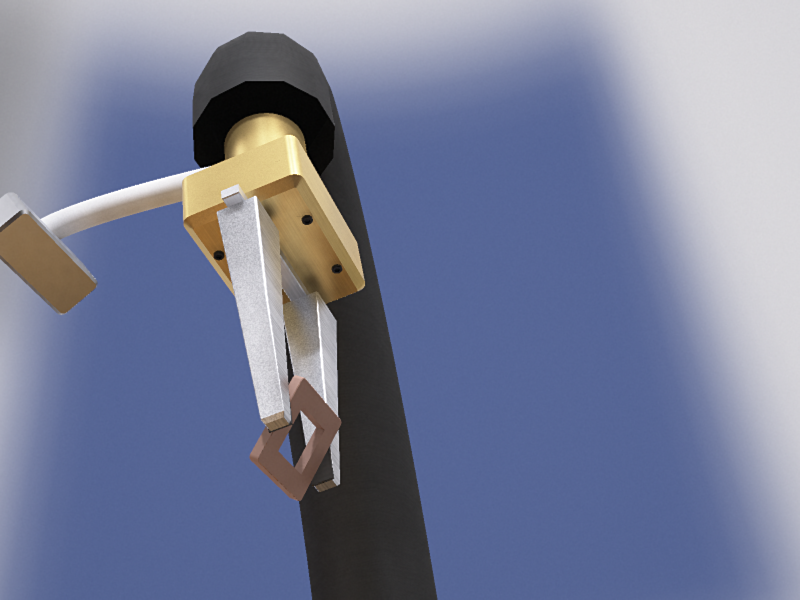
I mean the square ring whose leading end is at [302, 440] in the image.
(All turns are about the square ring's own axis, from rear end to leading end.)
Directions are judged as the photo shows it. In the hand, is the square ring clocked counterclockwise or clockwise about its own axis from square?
Counterclockwise
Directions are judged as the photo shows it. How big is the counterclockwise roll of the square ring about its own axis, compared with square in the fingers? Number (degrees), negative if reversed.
+5
